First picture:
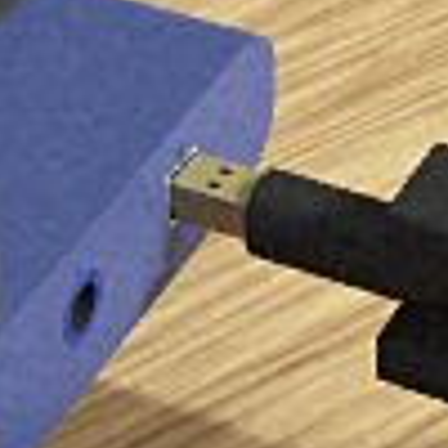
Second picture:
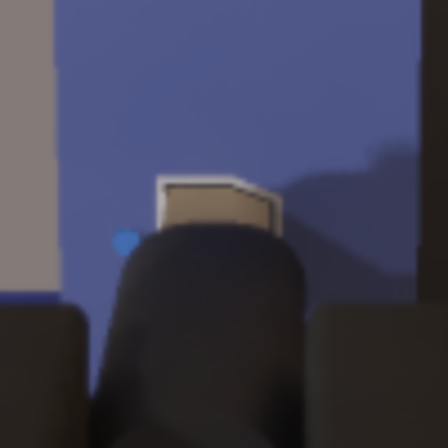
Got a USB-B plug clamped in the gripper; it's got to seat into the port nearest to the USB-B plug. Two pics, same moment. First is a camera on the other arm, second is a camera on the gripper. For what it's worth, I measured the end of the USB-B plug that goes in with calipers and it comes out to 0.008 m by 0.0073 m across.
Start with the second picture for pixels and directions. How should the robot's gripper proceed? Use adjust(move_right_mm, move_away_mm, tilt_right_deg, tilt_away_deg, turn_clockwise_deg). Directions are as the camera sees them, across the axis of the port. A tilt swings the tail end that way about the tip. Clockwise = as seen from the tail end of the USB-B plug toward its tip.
adjust(0.0, 0.1, 0, 0, 0)
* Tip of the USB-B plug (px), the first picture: [183, 187]
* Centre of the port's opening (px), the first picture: [181, 188]
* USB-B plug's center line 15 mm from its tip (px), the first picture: [279, 216]
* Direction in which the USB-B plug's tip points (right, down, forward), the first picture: [-0.88, -0.27, 0.39]
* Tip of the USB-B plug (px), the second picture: [219, 239]
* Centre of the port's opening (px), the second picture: [219, 240]
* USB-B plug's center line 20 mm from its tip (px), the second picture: [208, 337]
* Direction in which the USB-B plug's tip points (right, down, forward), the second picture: [0.00, -0.23, 0.97]
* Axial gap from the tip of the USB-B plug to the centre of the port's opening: 0.2 mm
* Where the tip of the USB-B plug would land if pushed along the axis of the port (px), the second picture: [219, 238]
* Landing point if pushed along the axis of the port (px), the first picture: [182, 187]
